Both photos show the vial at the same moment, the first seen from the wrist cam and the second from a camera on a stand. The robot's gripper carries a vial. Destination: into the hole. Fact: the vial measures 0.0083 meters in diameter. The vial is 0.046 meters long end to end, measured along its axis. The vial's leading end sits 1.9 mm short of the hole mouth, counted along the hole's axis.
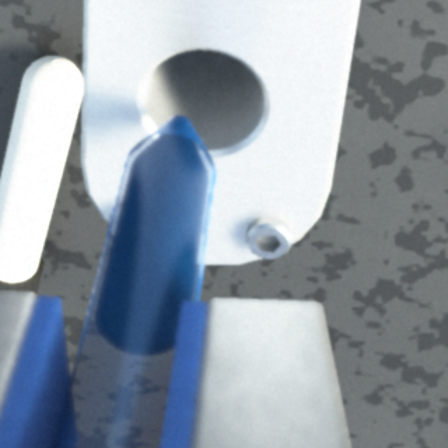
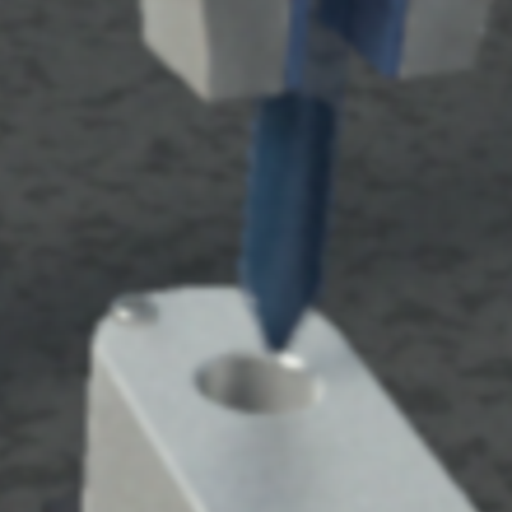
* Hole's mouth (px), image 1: [203, 104]
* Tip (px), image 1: [179, 124]
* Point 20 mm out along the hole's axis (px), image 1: [180, 242]
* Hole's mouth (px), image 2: [258, 382]
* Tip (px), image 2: [275, 356]
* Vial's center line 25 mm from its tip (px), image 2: [297, 119]
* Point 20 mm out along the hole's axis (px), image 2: [275, 194]
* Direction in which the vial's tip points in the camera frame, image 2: [-0.04, 0.90, 0.43]
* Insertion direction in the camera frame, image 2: [-0.04, 0.90, 0.43]
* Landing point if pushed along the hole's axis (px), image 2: [274, 374]
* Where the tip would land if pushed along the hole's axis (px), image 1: [181, 112]
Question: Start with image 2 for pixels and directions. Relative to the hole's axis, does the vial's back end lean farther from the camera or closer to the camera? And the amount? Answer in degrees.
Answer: 0°
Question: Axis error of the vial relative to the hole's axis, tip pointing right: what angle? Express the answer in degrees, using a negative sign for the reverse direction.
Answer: 0
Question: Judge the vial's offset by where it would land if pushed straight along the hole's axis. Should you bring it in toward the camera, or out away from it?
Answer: In toward the camera
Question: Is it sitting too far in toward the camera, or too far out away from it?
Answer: Too far out away from it
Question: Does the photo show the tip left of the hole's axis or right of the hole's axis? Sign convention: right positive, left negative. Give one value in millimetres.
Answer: +1.4
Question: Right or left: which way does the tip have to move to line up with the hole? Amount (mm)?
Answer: Left, 1.4 mm
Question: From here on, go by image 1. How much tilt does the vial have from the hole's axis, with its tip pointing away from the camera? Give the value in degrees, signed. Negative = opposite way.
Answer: 0
